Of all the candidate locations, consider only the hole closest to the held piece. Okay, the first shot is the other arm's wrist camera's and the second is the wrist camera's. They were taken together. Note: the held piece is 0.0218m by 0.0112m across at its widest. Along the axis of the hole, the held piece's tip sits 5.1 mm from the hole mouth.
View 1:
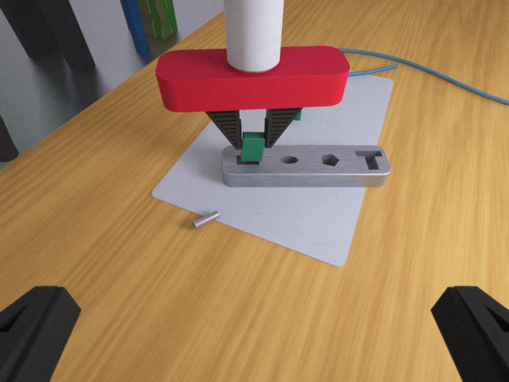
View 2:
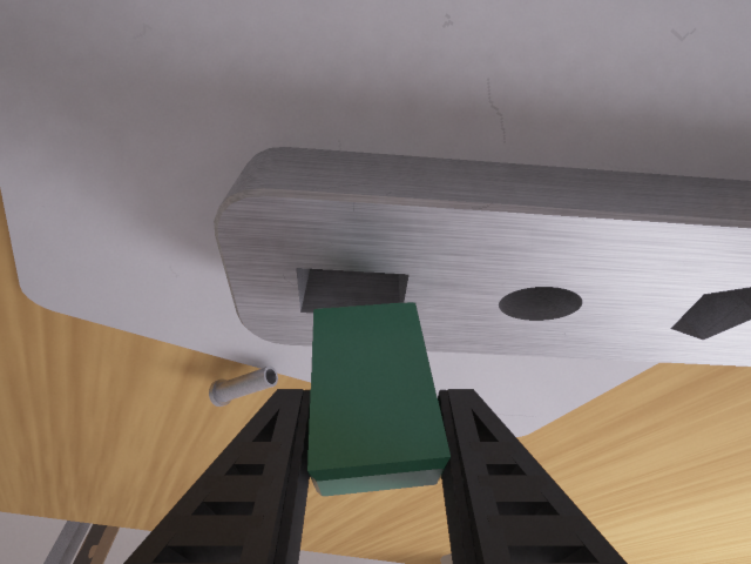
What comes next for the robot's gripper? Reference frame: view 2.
Swing the held piece's rear end 6 deg left and 3 deg closer to the camera, pivoting on its leading end. Turn it 4 deg clockwise, as seen from its rear end. Move the held piece 3 mm left and 2 mm closer to the camera. Then push it straight in.
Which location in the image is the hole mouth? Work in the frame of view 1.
(247, 159)
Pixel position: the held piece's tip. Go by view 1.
(250, 158)
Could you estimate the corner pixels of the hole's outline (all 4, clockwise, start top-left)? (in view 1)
(236, 155), (259, 155), (259, 164), (236, 164)
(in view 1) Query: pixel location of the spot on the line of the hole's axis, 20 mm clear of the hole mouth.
(247, 146)
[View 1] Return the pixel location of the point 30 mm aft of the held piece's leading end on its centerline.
(253, 137)
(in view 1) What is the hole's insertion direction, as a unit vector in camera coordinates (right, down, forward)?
[-0.01, 0.63, 0.78]
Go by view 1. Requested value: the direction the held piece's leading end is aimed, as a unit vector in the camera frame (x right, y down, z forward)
[-0.11, 0.58, 0.81]
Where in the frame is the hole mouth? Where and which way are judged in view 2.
(352, 294)
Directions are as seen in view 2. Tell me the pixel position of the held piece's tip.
(365, 317)
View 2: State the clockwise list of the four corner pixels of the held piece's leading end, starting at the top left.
(320, 308), (408, 302), (406, 326), (324, 332)
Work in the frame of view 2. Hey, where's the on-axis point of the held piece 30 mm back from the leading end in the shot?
(378, 457)
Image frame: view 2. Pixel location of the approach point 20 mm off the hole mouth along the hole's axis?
(346, 367)
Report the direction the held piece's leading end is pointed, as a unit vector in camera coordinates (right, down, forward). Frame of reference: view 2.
[-0.09, -0.71, 0.69]
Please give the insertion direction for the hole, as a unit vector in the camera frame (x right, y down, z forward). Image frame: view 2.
[0.00, -0.67, 0.74]
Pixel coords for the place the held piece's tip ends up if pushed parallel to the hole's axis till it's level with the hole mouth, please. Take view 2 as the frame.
(365, 301)
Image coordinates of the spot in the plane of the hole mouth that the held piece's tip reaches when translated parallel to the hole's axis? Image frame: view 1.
(250, 161)
